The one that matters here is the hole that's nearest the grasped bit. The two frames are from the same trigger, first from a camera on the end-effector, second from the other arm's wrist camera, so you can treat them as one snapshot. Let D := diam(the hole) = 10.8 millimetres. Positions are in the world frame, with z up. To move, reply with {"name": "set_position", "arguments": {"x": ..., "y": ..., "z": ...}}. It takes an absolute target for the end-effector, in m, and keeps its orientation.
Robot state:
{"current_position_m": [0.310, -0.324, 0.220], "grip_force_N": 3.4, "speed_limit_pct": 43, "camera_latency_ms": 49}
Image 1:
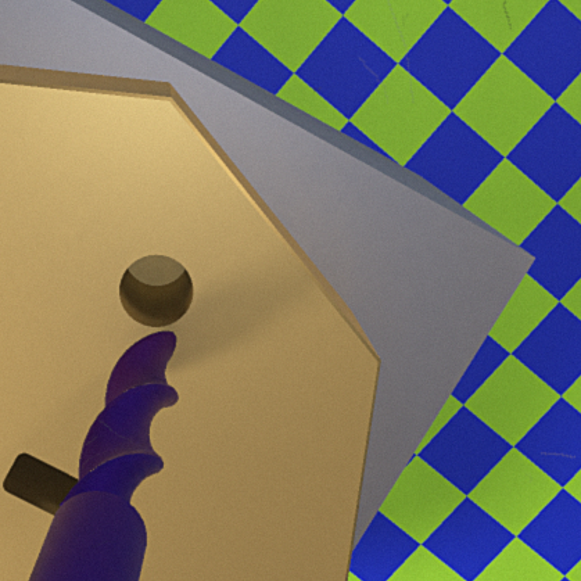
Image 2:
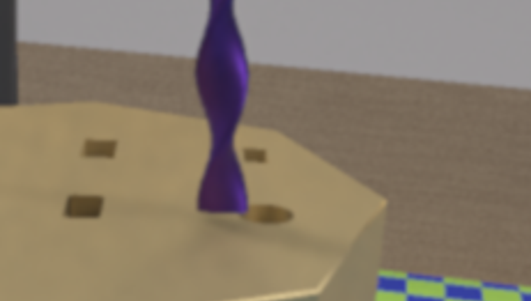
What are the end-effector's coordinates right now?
[0.310, -0.324, 0.220]
